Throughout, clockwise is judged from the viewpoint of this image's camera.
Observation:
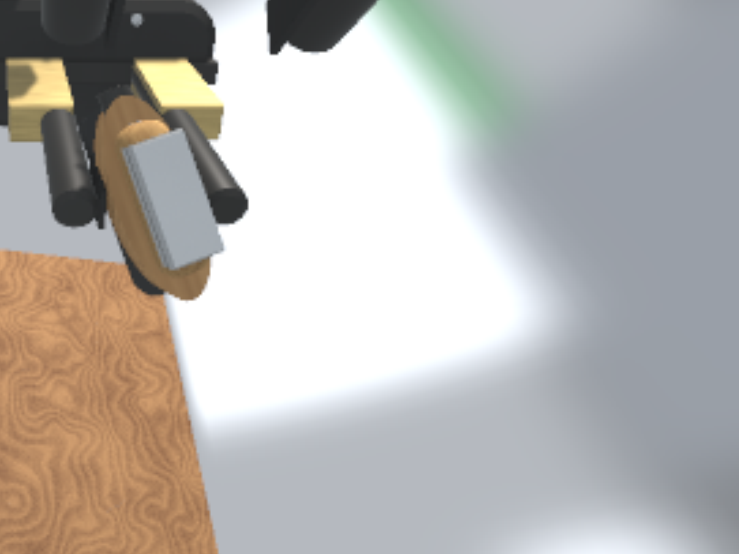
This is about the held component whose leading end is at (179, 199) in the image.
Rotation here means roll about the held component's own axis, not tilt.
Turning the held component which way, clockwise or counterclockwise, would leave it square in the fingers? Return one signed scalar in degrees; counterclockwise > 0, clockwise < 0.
-19
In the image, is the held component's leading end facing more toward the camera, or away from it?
toward
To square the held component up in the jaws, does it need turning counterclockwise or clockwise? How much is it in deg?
clockwise, 19°
